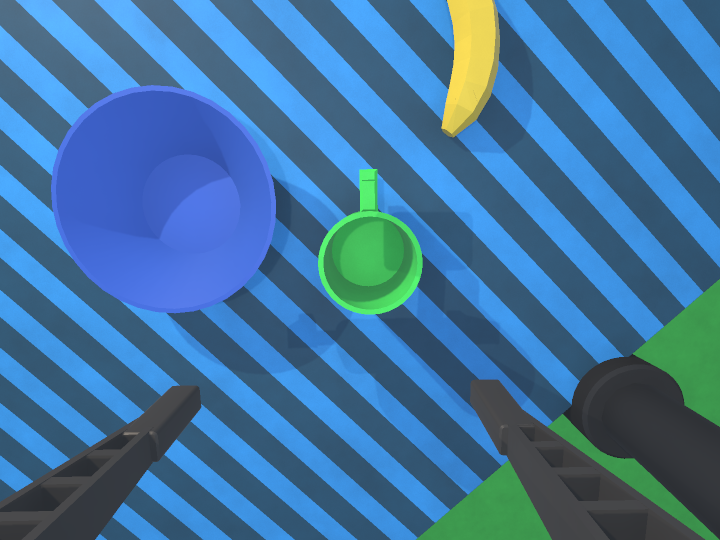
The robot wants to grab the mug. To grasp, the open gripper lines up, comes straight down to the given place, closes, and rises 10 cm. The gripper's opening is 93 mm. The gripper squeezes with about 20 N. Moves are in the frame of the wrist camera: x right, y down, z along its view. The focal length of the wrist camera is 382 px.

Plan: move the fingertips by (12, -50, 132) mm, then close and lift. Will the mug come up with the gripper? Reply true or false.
true

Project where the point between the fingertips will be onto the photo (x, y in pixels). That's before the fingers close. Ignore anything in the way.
(364, 260)

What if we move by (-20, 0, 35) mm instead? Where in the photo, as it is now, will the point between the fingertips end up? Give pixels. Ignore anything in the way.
(295, 368)

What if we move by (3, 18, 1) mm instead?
(344, 446)
